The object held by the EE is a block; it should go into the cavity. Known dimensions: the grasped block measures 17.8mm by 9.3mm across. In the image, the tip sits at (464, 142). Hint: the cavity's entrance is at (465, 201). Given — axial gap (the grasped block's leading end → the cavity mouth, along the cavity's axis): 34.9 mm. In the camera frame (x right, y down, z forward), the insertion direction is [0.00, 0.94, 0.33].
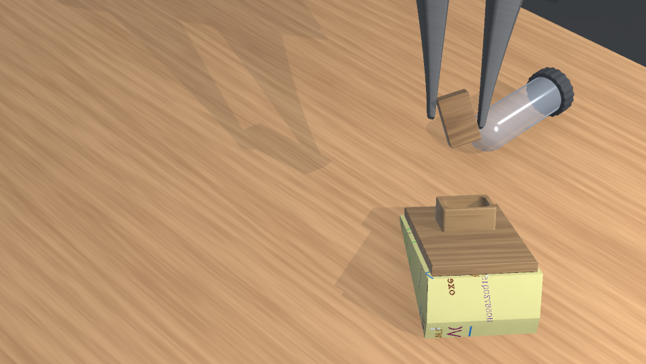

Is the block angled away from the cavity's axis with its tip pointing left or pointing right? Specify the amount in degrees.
17.2° right

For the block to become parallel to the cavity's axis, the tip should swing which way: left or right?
left
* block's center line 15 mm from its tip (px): (457, 117)
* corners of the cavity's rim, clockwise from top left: (441, 197), (484, 195), (491, 206), (446, 208)
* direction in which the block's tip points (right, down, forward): [0.30, 0.91, 0.29]
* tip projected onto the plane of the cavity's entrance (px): (462, 200)
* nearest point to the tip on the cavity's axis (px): (468, 143)
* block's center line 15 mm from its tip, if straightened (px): (466, 116)
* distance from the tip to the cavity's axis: 2.9 mm
